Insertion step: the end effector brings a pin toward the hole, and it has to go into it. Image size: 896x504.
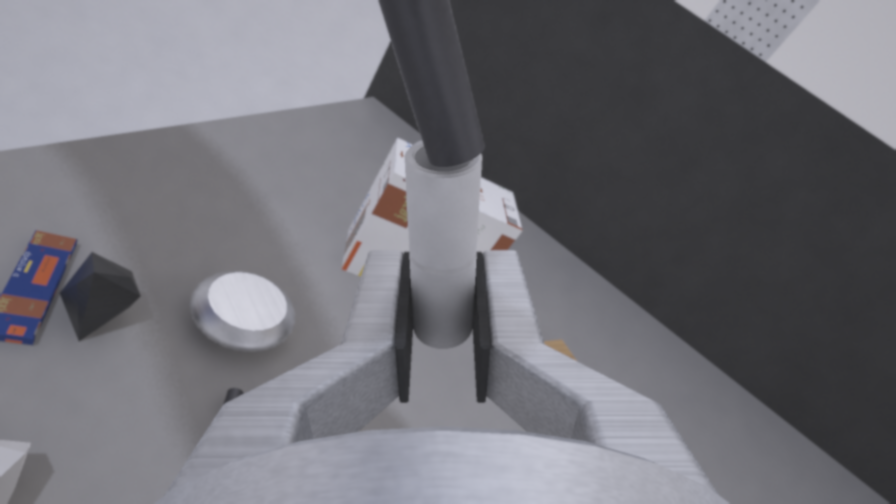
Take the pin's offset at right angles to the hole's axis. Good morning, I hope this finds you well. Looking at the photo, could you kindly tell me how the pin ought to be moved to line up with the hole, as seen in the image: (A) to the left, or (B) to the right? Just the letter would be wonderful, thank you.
A
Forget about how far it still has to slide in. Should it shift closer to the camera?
No
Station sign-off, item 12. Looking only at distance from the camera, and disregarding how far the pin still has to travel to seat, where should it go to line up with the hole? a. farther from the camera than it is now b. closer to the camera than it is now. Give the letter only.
a
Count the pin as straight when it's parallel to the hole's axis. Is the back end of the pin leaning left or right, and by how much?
Left, 15°
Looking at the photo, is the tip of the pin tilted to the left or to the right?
To the right.
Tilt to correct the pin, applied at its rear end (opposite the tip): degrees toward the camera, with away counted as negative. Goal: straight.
6°
